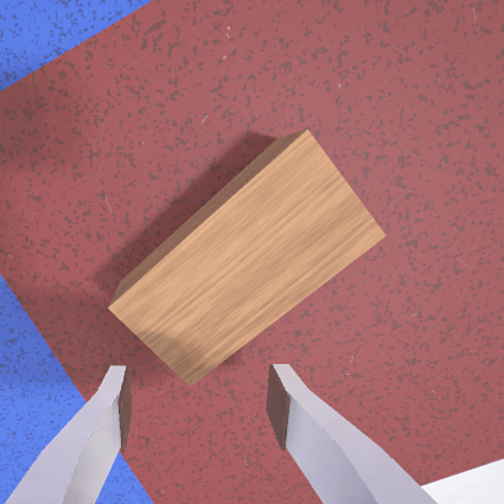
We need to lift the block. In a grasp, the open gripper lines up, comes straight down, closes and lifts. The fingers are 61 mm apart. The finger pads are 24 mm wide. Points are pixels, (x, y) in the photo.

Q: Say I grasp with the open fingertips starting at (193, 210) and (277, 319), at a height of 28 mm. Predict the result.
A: It's held firmly, and lifts cleanly.
